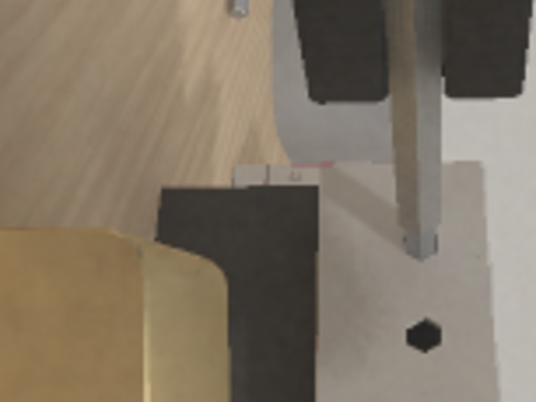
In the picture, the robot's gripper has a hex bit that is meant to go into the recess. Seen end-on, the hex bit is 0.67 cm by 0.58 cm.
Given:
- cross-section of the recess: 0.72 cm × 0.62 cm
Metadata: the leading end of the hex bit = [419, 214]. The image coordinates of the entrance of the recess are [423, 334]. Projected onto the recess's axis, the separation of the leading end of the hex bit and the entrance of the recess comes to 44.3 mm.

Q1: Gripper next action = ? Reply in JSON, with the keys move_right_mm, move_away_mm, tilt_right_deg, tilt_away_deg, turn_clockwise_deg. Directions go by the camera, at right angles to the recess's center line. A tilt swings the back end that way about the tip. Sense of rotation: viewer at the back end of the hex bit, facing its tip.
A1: {"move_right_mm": 0.1, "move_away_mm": -0.2, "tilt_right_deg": 0, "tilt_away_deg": 0, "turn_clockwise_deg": 0}
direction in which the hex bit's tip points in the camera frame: [0.00, 0.62, 0.78]
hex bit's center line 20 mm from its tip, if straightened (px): [416, 136]
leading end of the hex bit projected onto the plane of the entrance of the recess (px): [423, 333]
